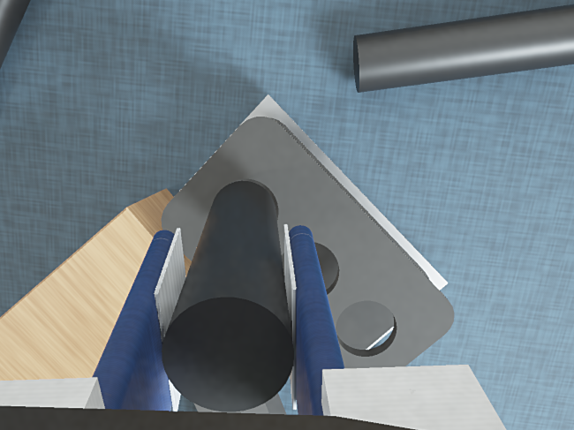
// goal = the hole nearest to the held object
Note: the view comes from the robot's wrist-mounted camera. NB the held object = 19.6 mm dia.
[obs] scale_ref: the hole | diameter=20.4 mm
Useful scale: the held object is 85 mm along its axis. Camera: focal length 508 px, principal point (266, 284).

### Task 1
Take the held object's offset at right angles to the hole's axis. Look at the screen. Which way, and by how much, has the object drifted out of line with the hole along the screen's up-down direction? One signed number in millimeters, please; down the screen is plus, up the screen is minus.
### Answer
-0.8 mm
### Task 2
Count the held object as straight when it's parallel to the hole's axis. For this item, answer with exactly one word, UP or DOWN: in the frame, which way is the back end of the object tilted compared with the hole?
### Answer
DOWN
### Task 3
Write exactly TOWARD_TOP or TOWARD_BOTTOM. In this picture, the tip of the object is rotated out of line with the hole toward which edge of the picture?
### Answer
TOWARD_TOP
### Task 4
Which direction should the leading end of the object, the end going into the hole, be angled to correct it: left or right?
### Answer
right
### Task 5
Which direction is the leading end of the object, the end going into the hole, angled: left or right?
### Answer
left
